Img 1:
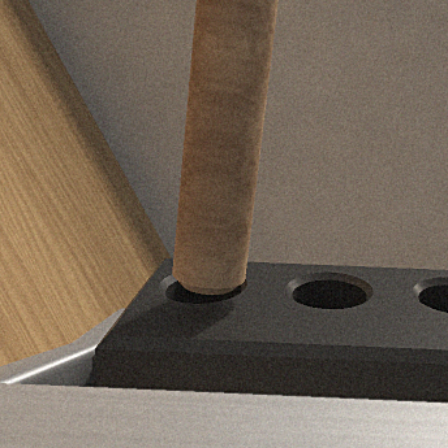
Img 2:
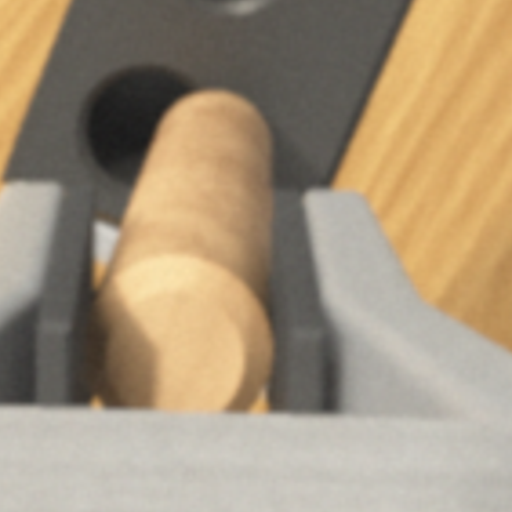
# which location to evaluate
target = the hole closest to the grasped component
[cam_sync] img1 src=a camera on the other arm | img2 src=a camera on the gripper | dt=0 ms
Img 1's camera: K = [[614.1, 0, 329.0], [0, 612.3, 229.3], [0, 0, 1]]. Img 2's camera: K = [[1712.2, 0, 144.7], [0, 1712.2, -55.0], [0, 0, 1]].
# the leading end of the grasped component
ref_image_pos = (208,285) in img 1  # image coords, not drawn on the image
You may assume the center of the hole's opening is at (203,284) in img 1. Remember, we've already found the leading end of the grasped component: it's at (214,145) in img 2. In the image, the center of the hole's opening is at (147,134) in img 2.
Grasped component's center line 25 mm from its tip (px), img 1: (221,157)
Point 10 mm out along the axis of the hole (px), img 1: (201,238)
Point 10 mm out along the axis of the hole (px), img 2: (145,160)
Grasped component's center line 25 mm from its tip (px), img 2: (206,186)
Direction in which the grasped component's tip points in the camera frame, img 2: [0.07, -0.06, 1.00]
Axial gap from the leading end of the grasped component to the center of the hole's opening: 3 mm
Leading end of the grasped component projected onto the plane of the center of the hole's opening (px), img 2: (214,137)
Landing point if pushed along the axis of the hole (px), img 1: (208,301)

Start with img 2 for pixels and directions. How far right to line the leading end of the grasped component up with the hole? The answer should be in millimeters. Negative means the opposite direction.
-8

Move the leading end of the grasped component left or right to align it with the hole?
Left

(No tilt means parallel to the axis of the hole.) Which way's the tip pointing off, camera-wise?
Away from the camera.

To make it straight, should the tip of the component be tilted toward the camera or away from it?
The tip should be tilted 8° toward the camera.

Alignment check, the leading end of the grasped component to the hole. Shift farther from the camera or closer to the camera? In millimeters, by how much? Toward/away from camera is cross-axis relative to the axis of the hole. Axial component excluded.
0 mm

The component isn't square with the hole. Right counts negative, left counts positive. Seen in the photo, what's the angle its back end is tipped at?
3°

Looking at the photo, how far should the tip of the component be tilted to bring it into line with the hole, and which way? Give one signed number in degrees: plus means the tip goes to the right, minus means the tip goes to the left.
-3°

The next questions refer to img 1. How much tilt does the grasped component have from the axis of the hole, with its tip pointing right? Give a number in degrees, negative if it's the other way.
-7

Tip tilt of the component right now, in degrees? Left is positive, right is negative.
+7°
